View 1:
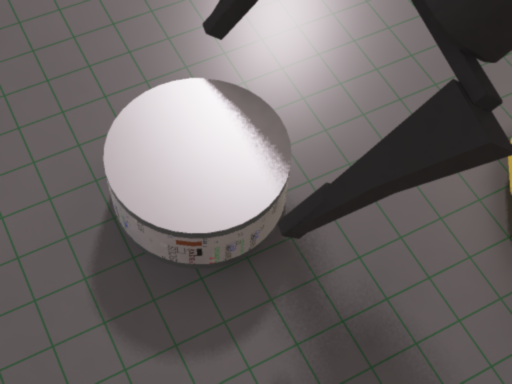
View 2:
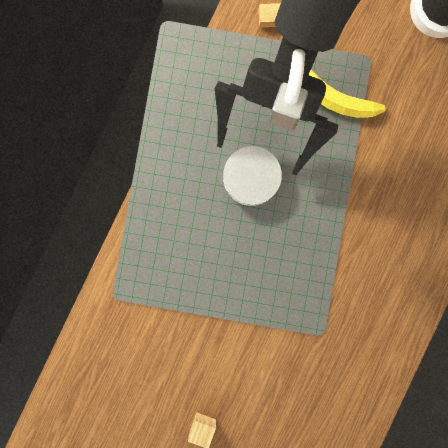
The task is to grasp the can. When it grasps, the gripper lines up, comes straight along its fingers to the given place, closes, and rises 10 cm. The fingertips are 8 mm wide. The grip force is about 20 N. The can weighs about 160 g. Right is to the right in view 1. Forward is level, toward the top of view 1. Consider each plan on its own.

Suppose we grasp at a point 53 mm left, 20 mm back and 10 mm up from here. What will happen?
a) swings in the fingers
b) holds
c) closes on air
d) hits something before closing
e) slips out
c

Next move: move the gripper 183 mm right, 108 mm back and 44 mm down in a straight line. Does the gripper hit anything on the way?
Yes.

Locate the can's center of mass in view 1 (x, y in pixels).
(199, 171)
